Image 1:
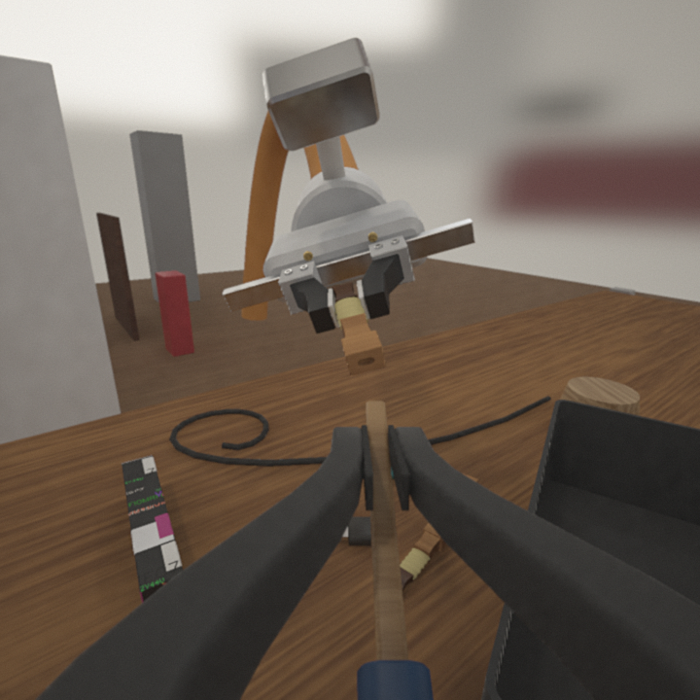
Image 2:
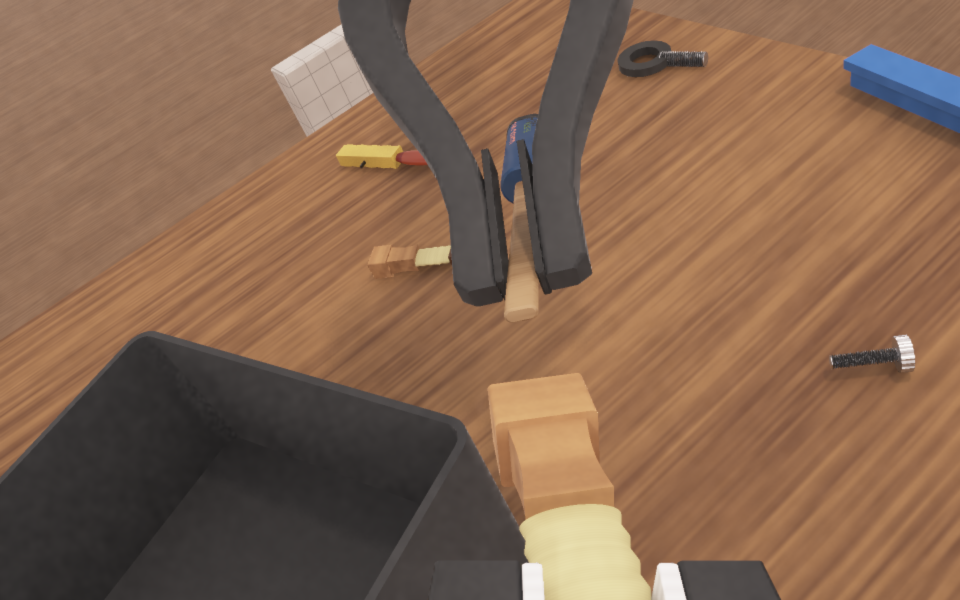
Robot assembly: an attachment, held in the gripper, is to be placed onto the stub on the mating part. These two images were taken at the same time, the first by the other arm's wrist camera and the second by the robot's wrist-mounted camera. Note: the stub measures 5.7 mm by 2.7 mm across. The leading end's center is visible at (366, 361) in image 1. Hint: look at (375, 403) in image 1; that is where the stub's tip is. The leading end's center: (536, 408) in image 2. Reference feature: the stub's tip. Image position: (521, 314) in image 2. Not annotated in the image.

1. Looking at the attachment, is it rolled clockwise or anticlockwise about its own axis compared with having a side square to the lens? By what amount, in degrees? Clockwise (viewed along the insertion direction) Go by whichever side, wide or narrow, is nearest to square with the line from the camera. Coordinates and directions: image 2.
10 degrees clockwise
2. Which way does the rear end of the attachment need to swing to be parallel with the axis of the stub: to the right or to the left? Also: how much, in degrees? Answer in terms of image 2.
9 degrees left
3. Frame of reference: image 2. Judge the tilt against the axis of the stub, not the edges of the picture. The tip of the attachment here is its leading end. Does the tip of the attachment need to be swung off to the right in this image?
Yes.
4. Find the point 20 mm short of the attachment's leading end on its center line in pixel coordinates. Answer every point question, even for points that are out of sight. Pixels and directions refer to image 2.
(565, 504)
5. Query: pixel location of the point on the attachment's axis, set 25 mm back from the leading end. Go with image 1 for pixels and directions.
(353, 321)
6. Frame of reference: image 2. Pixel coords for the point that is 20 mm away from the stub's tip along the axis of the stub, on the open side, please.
(518, 383)
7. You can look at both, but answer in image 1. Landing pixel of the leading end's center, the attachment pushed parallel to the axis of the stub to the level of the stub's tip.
(368, 410)
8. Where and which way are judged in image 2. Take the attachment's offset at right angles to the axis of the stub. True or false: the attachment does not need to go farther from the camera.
True
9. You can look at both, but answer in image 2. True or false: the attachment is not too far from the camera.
False
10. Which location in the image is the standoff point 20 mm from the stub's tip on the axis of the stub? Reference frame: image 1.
(372, 360)
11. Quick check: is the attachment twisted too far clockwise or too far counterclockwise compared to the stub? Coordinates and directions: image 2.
clockwise
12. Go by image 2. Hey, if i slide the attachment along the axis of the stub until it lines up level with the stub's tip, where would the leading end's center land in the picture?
(537, 327)
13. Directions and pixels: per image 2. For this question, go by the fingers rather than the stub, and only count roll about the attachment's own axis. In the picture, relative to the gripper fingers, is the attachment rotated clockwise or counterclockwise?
It's rotated counterclockwise.
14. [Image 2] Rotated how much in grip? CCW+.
+5°
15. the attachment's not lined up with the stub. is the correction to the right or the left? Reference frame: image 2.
to the left
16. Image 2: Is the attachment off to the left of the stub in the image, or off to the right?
It's off to the right.
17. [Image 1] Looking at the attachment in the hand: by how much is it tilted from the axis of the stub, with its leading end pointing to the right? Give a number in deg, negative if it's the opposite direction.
10
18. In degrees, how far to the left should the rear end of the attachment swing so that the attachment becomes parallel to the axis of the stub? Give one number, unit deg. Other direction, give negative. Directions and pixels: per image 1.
-10
